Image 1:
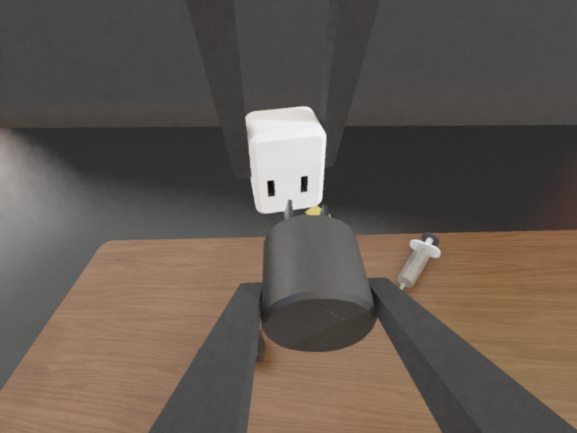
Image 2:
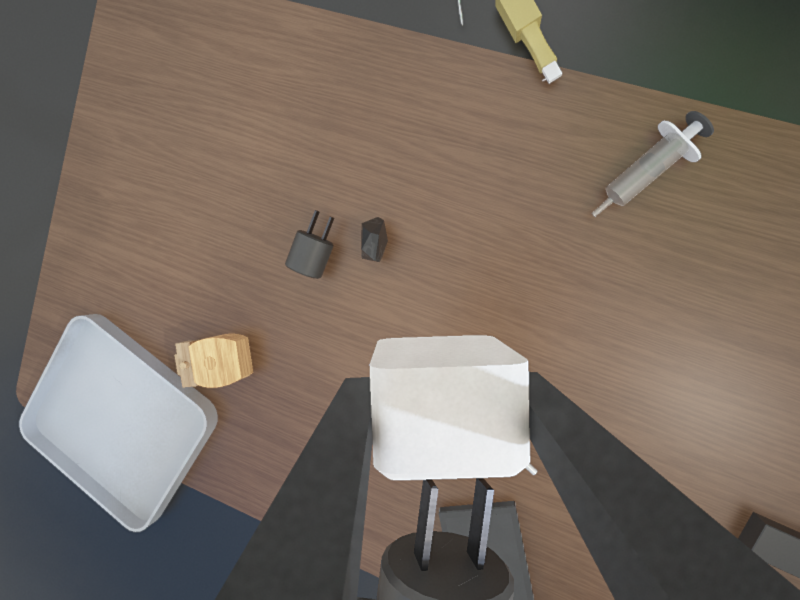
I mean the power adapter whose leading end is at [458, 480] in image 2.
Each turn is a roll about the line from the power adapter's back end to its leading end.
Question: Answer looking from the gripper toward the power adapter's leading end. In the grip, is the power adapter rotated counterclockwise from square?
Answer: no
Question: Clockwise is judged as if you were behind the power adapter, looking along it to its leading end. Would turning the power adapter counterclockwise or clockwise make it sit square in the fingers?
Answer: counterclockwise
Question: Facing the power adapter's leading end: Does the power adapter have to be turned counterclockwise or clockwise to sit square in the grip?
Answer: clockwise
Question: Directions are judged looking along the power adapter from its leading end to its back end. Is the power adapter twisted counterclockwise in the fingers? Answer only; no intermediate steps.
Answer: yes
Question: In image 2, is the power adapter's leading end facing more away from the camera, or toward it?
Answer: toward
